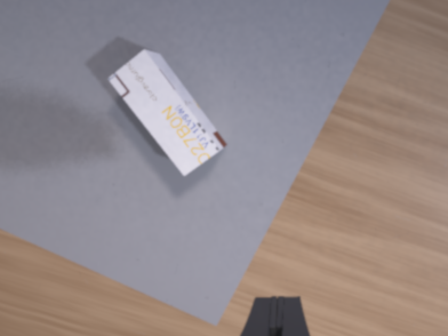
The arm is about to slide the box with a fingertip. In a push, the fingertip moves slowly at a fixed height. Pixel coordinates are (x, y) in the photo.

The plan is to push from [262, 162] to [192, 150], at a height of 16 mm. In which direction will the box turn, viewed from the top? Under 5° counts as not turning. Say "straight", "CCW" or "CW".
CW
